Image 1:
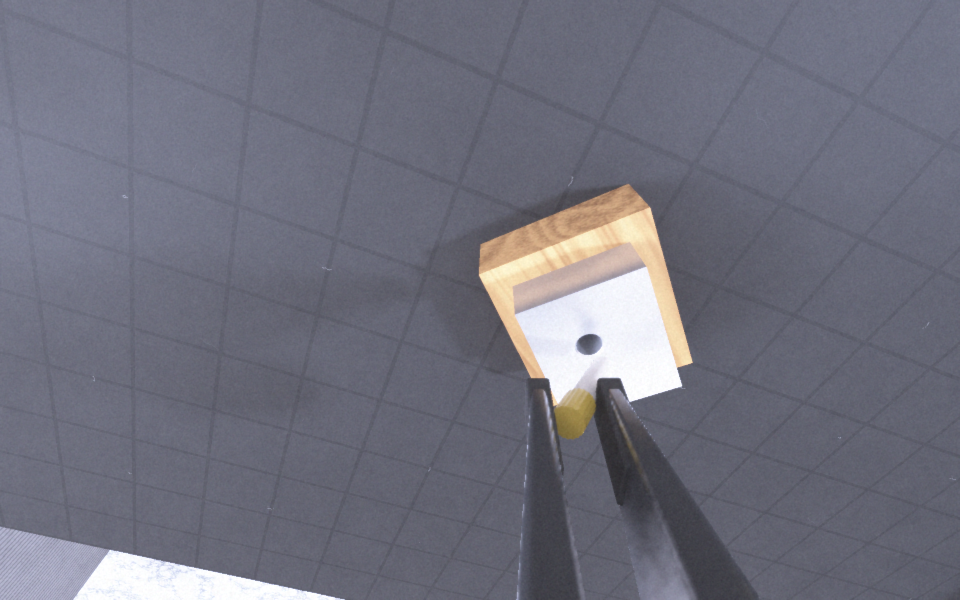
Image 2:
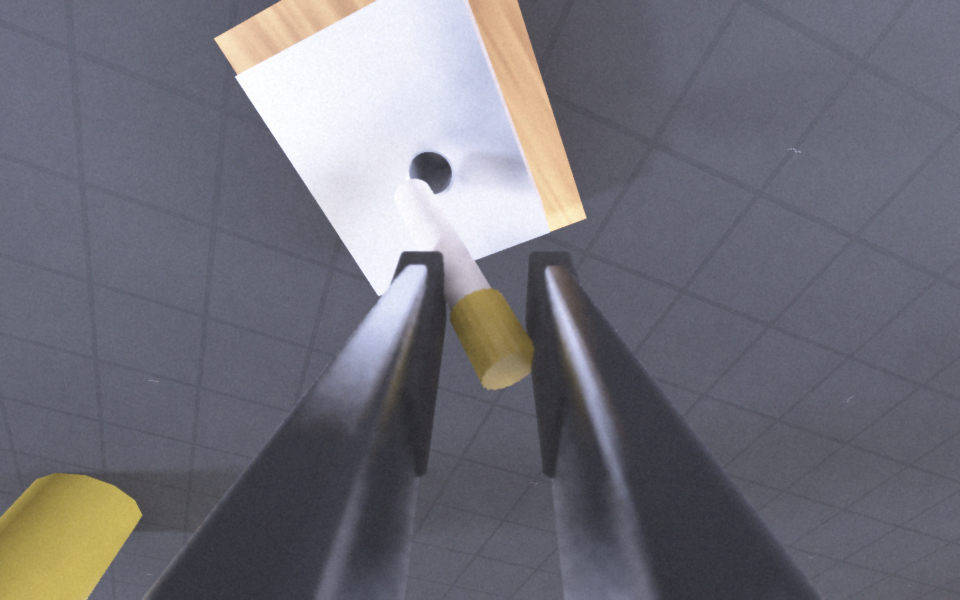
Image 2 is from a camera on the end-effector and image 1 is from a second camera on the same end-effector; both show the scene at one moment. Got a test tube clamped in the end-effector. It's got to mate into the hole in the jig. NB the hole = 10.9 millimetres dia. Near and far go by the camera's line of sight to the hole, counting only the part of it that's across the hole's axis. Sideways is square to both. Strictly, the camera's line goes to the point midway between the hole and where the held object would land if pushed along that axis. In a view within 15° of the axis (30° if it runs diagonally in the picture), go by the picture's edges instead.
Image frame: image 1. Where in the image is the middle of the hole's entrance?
(589, 345)

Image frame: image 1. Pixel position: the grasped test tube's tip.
(603, 365)

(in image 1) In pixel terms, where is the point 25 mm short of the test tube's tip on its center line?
(587, 390)

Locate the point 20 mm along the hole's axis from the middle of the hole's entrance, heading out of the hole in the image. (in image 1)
(599, 377)

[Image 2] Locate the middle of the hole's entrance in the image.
(430, 174)

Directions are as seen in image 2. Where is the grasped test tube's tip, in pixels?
(411, 193)

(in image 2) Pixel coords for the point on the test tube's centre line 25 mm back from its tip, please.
(453, 267)

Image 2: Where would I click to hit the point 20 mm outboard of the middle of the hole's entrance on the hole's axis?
(420, 204)

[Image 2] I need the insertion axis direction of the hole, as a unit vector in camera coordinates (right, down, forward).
[0.01, -0.55, 0.84]

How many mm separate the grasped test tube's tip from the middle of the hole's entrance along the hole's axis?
13.3 mm

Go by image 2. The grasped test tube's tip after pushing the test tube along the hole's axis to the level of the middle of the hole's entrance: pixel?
(418, 174)

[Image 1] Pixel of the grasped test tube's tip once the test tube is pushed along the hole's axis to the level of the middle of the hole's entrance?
(596, 345)

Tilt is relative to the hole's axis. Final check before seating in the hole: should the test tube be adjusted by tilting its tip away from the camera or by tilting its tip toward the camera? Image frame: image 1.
It should be adjusted by tilting its tip 25° toward the camera.

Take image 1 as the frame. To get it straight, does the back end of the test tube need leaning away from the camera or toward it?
Away from the camera

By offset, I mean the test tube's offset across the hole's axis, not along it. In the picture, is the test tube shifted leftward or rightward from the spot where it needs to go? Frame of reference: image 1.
It's shifted rightward.

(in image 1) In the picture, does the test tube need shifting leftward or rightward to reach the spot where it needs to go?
It needs shifting leftward.

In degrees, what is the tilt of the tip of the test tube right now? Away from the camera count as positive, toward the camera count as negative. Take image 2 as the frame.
-6°

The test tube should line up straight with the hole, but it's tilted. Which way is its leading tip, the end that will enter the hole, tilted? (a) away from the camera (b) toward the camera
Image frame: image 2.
b
